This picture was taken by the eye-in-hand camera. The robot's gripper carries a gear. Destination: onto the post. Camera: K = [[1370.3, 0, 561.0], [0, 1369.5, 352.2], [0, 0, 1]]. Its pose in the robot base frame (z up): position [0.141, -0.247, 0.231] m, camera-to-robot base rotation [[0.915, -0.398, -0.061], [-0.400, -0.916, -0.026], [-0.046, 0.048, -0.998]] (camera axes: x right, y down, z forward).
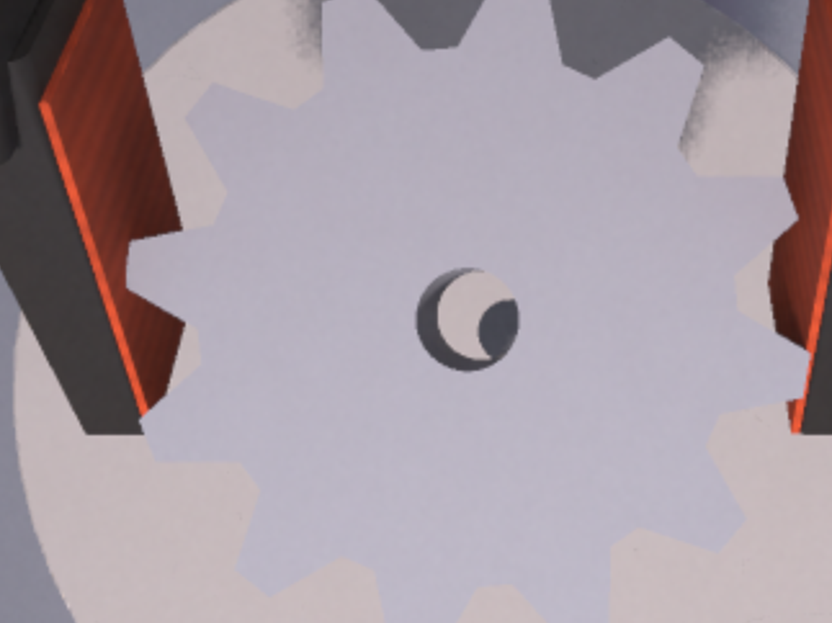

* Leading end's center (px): [481, 315]
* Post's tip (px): [510, 331]
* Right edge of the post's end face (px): [542, 331]
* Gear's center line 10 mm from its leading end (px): [474, 317]
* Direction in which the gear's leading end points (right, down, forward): [0.00, -0.05, 1.00]
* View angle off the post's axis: 5°
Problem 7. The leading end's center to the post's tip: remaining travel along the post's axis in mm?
Unclear from nearly end-on: probably 33 to 50 mm. A side view would settle it.
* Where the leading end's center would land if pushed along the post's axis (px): [516, 308]
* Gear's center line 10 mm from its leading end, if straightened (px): [468, 317]
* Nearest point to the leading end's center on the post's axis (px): [473, 346]
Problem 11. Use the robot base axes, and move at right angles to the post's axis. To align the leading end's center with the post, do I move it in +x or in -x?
-x
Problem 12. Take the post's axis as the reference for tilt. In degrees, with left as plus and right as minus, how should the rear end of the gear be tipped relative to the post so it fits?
+3°
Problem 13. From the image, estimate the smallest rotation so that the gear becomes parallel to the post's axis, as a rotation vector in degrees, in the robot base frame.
[-1, -2, 0]
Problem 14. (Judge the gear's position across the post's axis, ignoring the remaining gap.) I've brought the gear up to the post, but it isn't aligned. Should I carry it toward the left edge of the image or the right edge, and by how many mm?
The left edge, 0.8 mm
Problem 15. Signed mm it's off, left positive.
-0.8 mm
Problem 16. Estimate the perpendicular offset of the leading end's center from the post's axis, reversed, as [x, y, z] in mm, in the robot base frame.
[-1.8, -2.3, 0.0]
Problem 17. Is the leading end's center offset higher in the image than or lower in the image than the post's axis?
Higher
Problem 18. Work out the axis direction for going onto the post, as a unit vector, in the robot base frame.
[0.00, 0.00, -1.00]
